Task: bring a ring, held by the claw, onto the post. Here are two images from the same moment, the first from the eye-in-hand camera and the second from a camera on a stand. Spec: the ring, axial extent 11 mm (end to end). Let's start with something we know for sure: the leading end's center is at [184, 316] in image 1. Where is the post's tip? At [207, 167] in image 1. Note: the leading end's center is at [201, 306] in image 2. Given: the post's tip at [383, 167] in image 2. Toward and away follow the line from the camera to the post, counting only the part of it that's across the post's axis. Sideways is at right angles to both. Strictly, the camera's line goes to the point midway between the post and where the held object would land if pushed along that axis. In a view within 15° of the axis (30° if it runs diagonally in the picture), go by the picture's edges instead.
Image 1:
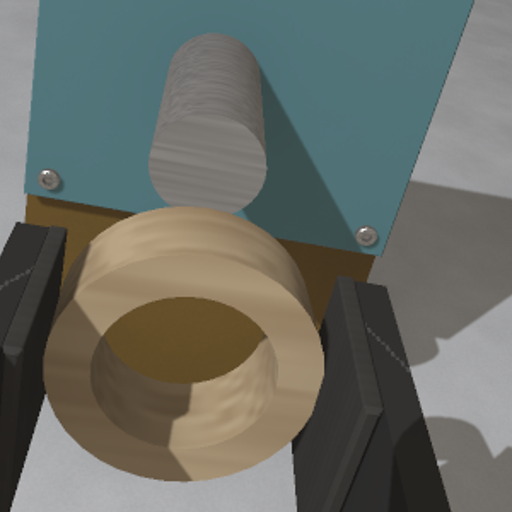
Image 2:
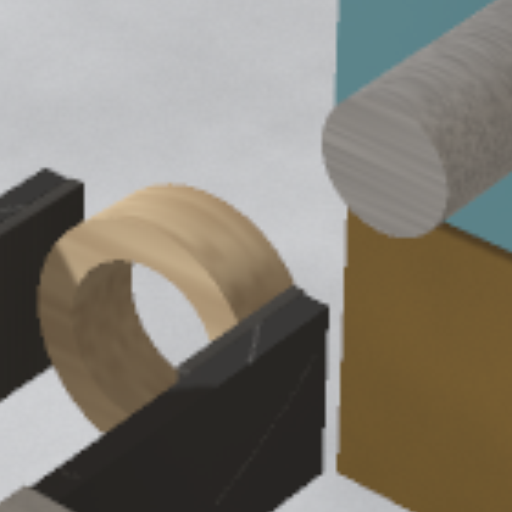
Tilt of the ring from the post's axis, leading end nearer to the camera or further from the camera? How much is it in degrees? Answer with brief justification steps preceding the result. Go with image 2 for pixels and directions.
If it were straight, the ring would be seen about 52° from end-on
It's seen about 46° from end-on
Its tail end leans 52 - 46 = 6° nearer to the camera, so its leading end points further from the camera
Answer: 6° further

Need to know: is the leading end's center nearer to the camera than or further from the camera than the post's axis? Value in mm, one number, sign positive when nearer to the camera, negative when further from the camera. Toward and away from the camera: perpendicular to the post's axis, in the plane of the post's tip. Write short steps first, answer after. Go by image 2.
Image 2: leading end at [201, 306], post at [383, 167]
Image 1: leading end at [184, 316], post at [207, 167]
Let g be the gap along the axis, d the offset away from image 2's camera, and s the offset downward in image 2
s ≈ 1.2 mm
In image 2 it looks 26.1 mm out along the axis: 0.74 g + 0.68 d = 26.1
In image 1 it looks -1.5 mm across the axis (right is positive): -0.74 d + 0.67 s = -1.5
Solving: g = 32.4 mm, d = 3.1 mm
Answer: -3.1

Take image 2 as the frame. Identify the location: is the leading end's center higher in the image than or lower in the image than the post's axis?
lower
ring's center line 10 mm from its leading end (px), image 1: [184, 370]
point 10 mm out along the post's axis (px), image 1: [205, 200]
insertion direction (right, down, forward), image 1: [0.04, -0.46, 0.89]
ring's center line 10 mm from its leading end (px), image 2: [147, 340]
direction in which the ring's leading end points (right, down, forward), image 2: [0.66, -0.35, 0.66]
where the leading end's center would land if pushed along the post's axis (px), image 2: [374, 185]
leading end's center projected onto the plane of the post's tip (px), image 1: [197, 183]

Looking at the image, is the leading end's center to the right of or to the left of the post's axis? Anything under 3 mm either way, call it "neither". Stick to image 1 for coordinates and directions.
neither

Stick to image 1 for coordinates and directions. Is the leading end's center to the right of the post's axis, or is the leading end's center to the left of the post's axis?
left
